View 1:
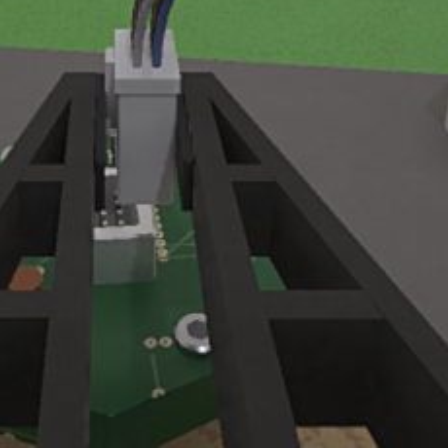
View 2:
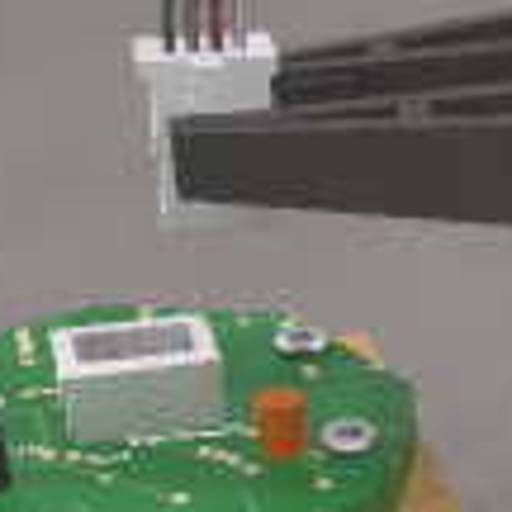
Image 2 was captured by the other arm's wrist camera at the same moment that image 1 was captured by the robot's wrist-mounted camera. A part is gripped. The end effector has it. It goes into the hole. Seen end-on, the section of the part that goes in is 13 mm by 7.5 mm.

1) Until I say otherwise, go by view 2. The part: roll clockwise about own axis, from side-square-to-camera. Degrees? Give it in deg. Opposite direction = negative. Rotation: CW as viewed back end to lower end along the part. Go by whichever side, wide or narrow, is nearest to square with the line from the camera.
-3
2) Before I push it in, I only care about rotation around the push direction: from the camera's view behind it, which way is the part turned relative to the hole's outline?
Clockwise
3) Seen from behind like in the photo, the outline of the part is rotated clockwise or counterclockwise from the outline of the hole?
clockwise
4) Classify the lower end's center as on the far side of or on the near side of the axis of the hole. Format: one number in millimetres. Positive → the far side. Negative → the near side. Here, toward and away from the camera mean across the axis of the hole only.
4.7
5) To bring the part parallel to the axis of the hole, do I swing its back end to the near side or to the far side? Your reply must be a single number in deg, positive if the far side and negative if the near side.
0
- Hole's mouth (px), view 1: (111, 199)
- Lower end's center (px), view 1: (143, 176)
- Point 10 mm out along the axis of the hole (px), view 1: (111, 145)
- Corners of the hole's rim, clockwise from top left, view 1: (84, 176), (131, 173), (140, 225), (88, 228)
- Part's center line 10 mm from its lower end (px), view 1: (144, 114)
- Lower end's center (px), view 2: (222, 217)
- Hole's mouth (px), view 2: (134, 342)
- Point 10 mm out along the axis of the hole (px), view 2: (122, 260)
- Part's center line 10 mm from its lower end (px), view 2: (213, 131)
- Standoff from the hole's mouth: 12.4 mm
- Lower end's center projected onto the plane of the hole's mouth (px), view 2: (232, 318)
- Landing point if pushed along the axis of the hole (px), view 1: (142, 248)
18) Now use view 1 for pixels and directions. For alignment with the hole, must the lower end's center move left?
Yes
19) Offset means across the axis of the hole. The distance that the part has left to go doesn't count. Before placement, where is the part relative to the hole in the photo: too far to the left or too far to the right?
It's too far to the right.
